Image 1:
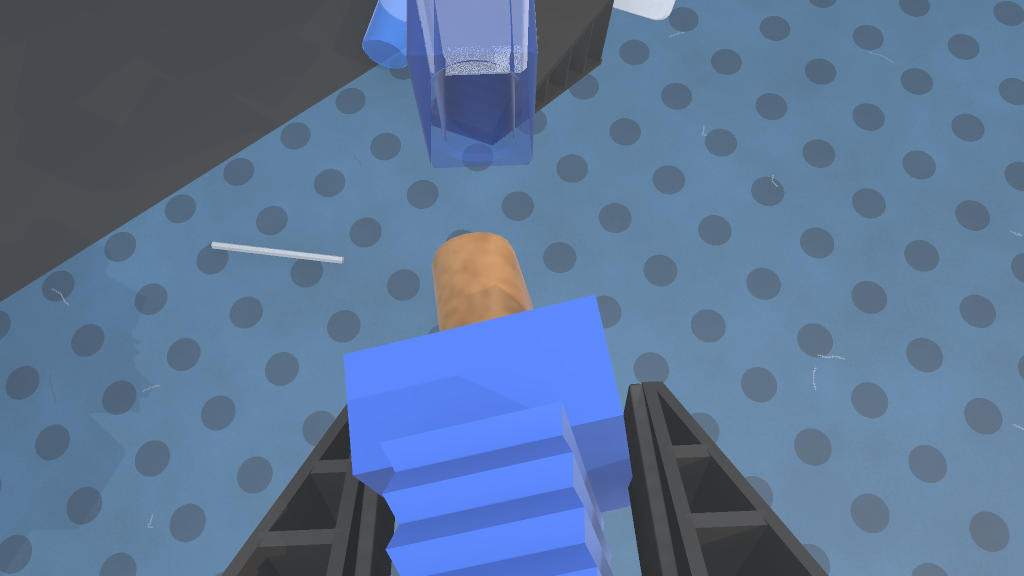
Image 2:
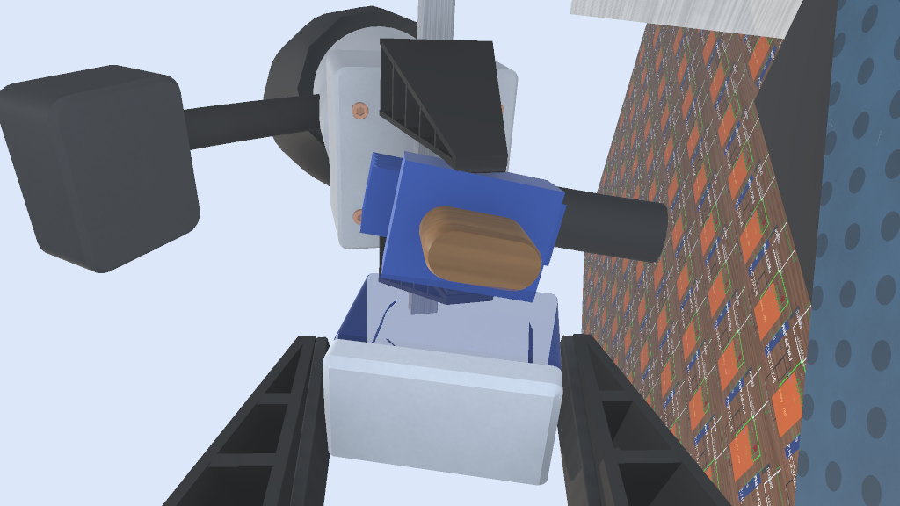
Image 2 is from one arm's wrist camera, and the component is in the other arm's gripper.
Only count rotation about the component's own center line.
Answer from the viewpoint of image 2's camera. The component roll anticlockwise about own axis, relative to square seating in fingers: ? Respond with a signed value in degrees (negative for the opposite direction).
-10
